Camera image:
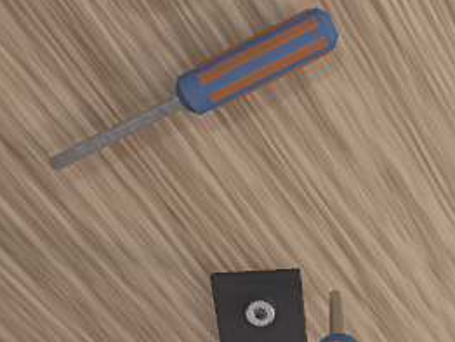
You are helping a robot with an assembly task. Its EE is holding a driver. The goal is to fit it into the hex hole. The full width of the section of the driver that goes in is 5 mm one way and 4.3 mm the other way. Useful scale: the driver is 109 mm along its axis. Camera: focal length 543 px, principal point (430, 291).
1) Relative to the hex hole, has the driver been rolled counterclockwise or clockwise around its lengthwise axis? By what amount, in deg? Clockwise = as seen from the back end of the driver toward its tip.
Can't tell exactly from this view: somewhere between 32 deg clockwise and 3 deg counterclockwise. I'd look again from closer, or from another side.

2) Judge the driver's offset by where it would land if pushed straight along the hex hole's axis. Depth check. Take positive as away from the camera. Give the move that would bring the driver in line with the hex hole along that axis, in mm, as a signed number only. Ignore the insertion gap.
+15

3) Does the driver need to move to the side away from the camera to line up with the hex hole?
Yes

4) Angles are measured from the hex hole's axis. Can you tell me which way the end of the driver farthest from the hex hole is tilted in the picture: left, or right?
Right
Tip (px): (335, 294)
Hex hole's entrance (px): (259, 314)
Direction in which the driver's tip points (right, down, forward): [-0.18, -0.33, 0.93]
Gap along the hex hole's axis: 0 mm
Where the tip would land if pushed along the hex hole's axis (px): (335, 294)
